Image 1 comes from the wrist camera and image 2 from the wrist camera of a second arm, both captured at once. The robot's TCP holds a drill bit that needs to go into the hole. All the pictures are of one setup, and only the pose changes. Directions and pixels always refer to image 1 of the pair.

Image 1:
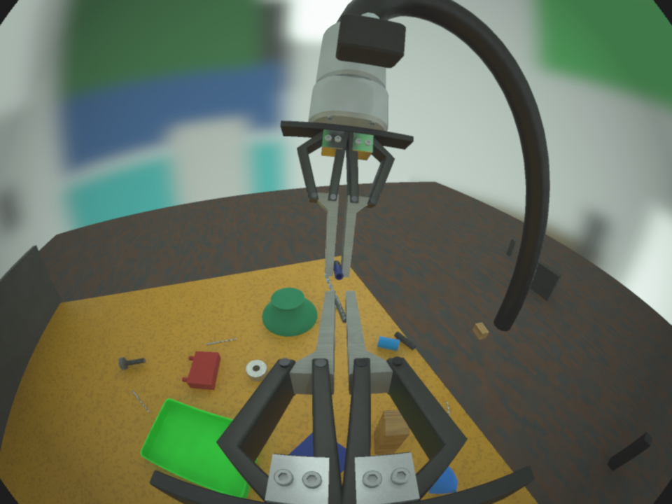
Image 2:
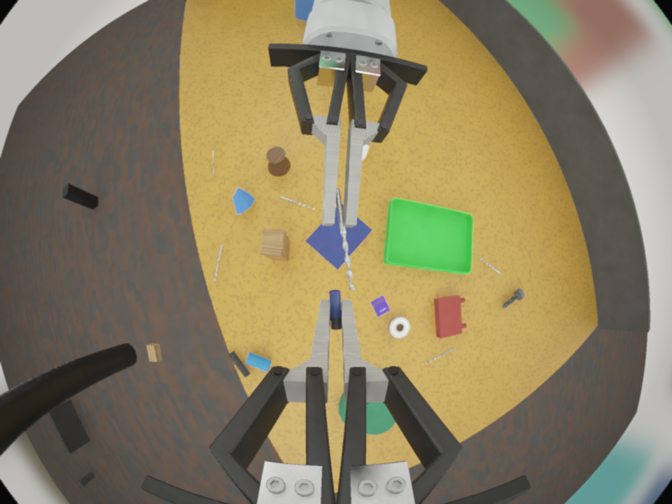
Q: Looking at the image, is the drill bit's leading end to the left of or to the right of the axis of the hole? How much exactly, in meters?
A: left, 0.0096 m
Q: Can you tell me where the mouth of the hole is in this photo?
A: [339, 276]
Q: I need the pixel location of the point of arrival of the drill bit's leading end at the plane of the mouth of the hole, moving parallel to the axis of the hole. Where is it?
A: [326, 274]
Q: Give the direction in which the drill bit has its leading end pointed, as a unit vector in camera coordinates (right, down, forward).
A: [-0.21, -0.35, 0.91]

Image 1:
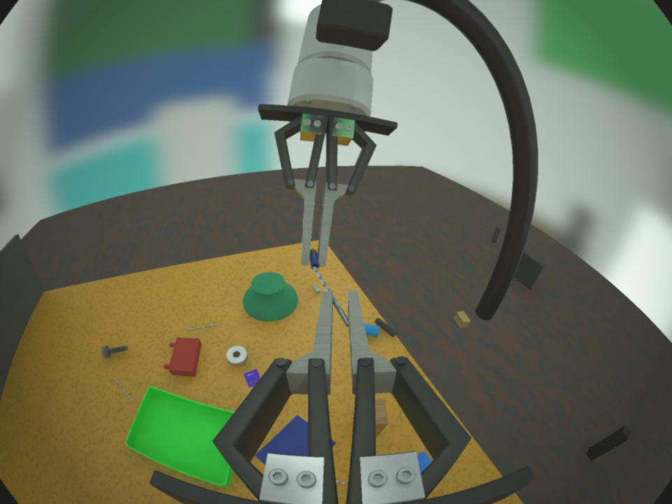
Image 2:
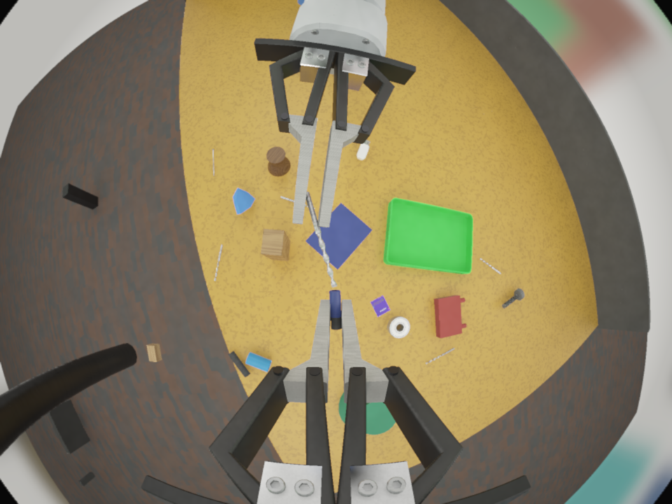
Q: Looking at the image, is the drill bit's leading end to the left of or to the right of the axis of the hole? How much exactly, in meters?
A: 0.0000 m
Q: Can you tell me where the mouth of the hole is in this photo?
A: [315, 266]
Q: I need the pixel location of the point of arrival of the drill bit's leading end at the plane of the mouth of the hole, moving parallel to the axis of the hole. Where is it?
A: [315, 266]
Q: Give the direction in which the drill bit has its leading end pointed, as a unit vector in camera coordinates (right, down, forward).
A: [-0.38, -0.50, 0.78]

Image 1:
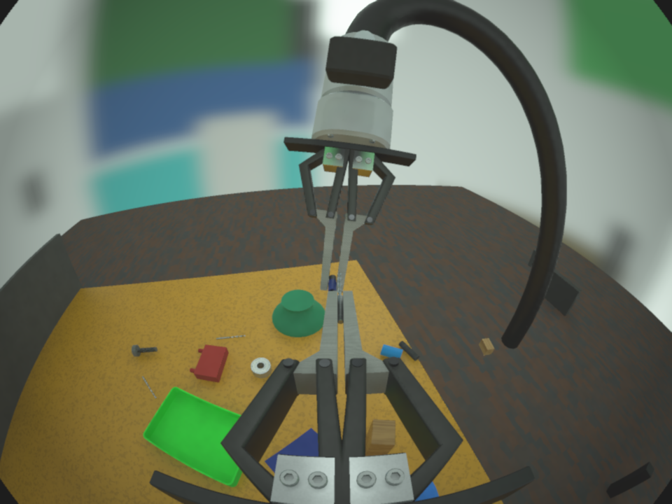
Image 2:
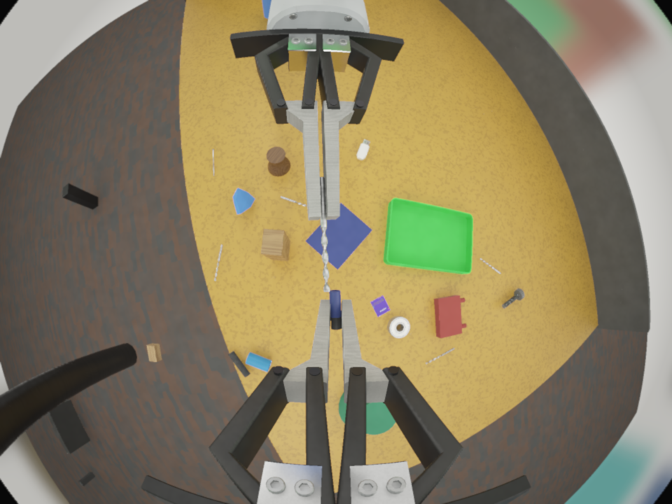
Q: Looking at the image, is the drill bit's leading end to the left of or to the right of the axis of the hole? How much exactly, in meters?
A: right, 0.0060 m
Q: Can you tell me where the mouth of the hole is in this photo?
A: [332, 291]
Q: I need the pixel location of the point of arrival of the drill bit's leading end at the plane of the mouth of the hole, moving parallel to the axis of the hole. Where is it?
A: [339, 271]
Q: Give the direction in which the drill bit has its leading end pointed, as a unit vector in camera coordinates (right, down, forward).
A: [0.01, -0.37, 0.93]

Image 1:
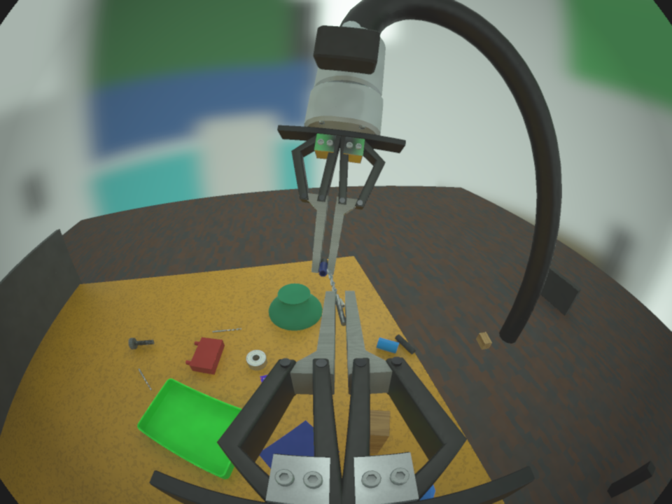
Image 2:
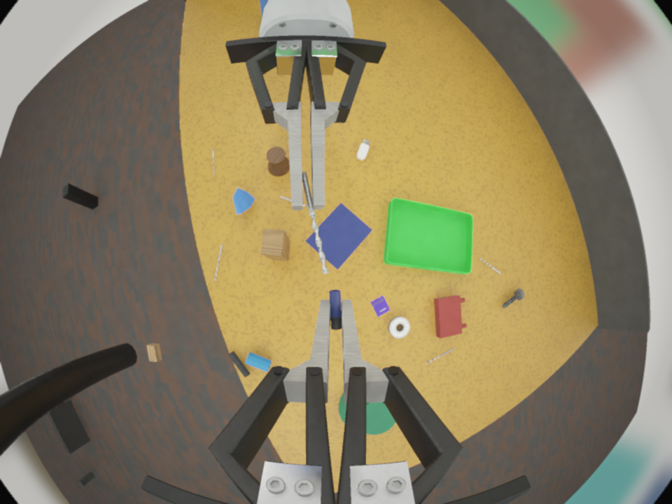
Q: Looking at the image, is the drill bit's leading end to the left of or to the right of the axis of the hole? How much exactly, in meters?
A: right, 0.0046 m
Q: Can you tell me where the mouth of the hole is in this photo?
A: [322, 273]
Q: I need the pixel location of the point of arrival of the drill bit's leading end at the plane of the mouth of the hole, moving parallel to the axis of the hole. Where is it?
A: [329, 263]
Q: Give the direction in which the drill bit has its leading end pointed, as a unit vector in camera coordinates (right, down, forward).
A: [-0.16, -0.45, 0.88]
